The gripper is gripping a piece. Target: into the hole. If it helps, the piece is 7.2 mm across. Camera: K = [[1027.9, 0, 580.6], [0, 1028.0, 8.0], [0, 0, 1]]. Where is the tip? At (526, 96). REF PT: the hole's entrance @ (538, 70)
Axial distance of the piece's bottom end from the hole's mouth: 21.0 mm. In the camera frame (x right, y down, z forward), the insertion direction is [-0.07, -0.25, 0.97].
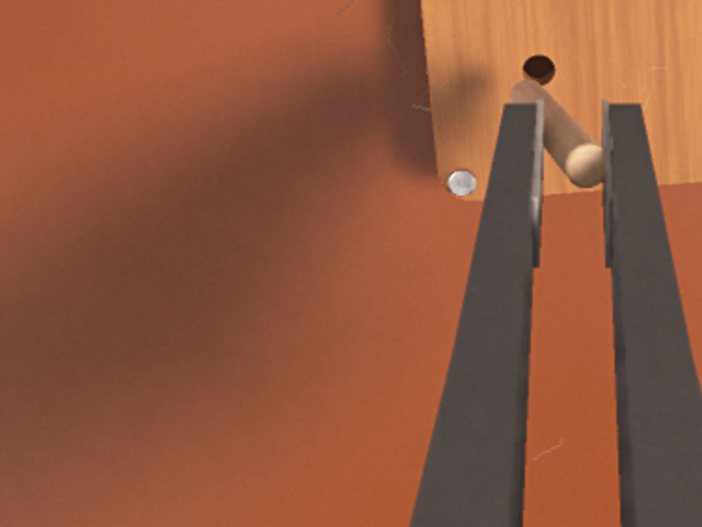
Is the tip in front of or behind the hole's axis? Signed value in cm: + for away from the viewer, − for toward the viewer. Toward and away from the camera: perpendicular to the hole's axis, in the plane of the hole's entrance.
-0.17
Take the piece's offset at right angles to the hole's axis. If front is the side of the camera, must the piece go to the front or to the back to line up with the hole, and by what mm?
To the back, 1.7 mm.
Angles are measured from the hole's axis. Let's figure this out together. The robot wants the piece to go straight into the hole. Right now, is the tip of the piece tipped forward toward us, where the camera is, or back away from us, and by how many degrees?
Back away from us, 5 degrees.
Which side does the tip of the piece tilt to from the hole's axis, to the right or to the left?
left
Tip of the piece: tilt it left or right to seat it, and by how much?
Right by 10°
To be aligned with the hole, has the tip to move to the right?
yes
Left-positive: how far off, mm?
3.0 mm
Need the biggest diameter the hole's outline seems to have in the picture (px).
33 px
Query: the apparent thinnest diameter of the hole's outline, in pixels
31 px
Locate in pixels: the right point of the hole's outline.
(555, 69)
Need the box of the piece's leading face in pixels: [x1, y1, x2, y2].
[511, 81, 541, 111]
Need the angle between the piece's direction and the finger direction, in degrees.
24 degrees
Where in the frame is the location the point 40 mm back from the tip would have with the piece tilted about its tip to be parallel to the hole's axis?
(532, 175)
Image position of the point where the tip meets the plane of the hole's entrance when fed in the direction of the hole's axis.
(524, 64)
